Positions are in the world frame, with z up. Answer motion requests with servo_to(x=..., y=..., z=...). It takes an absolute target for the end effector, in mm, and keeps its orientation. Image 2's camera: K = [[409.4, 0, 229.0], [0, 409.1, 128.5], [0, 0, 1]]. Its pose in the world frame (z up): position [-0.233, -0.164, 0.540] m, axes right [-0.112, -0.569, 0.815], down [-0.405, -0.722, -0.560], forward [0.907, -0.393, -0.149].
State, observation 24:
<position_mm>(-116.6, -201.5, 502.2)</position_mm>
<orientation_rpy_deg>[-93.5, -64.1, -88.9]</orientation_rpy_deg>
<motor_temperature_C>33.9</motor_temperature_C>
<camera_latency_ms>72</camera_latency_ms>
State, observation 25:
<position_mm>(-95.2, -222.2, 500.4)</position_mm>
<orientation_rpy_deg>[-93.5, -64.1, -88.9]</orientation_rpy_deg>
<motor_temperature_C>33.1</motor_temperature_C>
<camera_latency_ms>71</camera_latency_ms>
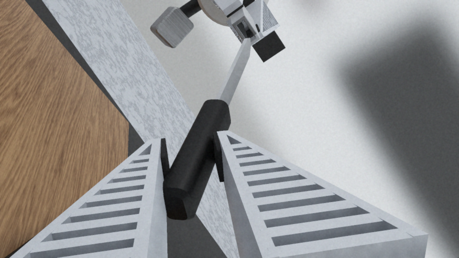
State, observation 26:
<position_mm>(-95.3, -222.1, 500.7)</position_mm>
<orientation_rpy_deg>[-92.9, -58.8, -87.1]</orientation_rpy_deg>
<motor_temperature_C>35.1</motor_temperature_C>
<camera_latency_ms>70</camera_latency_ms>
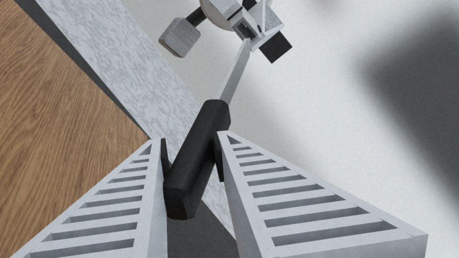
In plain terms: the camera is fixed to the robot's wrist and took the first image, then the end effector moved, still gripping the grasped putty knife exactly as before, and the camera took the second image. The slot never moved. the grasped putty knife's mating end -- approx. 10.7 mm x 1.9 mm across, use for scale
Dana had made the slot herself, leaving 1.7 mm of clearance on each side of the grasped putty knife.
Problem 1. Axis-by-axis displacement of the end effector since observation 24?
(21.3, -20.6, -1.5)
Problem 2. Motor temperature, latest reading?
35.1 C
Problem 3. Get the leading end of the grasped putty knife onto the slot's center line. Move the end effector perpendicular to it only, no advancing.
servo_to(x=-95.3, y=-222.2, z=500.4)
